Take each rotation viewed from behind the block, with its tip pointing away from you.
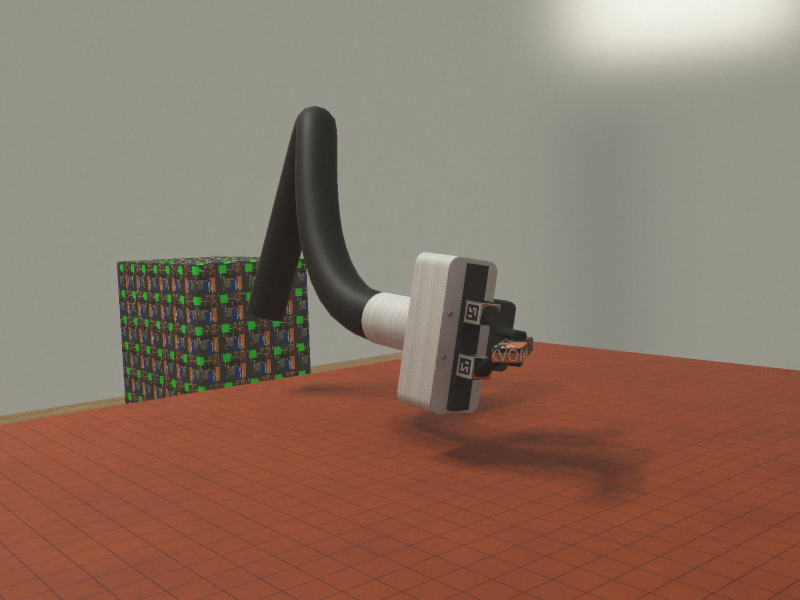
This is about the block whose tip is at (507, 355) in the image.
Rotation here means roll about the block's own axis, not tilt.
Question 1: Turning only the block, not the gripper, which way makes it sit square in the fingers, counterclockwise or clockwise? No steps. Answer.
counterclockwise
